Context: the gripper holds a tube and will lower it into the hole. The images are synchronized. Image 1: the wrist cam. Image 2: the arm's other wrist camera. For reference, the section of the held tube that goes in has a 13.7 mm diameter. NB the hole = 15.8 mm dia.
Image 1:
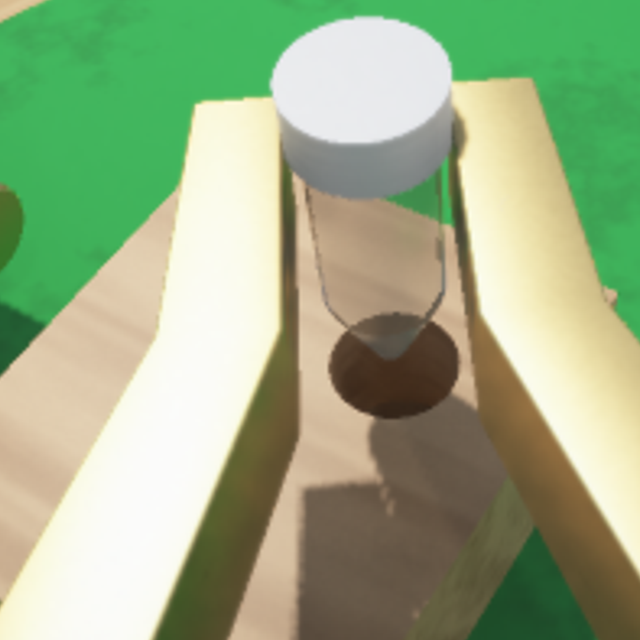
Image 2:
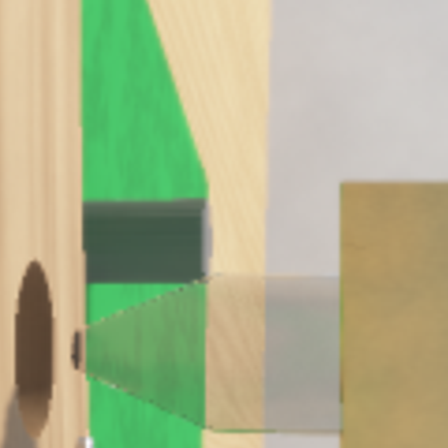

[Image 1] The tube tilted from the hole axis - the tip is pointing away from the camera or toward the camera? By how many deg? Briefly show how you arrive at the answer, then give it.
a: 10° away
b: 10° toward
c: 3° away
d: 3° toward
If it were straight, the tube would be seen about 37° from end-on
It's seen about 34° from end-on
Its rear end leans 37 - 34 = 3° toward the camera, so its tip points away from the camera
So: c
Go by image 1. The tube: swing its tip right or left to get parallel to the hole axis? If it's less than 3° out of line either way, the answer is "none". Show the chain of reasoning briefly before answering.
Tip at [390, 347]
30 mm back along its center line: [372, 178]
If it were straight, that would be at [376, 166]
The difference has a component of 5.1 px left
At about 10.06 px/mm, that's 5.1 / 10.06 = 0.5 mm
Its rear end leans asin(0.5 / 30) = 1° that way, so its tip points right
So: none
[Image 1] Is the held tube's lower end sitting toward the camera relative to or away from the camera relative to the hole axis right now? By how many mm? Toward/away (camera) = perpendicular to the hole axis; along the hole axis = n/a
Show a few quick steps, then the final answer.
Image 1: tip at [390, 347], hole at [394, 364]
Image 2: tip at [76, 349], hole at [35, 349]
Let g be the gap along the axis, d the offset away from image 1's camera, and s the offset to the right in image 1
s ≈ -0.3 mm
In image 1 it looks 2.0 mm out along the axis: 0.59 g + 0.81 d = 2.0
In image 2 it looks 3.6 mm out along the axis: 0.97 g + 0.17 d + 0.16 s = 3.6
Solving: g = 3.8 mm, d = -0.3 mm
So: 0.3 mm toward
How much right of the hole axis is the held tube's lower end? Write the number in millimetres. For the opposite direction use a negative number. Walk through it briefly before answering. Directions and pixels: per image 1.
Tip at [390, 347], hole at [394, 364]
Gap along the axis ≈ 3.8 mm
Pushed straight in, it lands at [392, 365]
Its miss has a component of 2.3 px left
Scale that way ≈ 8.38 px/mm
Offset = 2.3 / 8.38 = 0.3 mm
So: -0.3
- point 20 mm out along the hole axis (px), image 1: [386, 255]
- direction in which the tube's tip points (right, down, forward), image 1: [0.07, 0.69, 0.72]
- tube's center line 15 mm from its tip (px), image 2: [244, 353]
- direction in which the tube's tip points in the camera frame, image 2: [-1.00, -0.02, 0.00]
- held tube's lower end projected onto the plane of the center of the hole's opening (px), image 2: [34, 349]
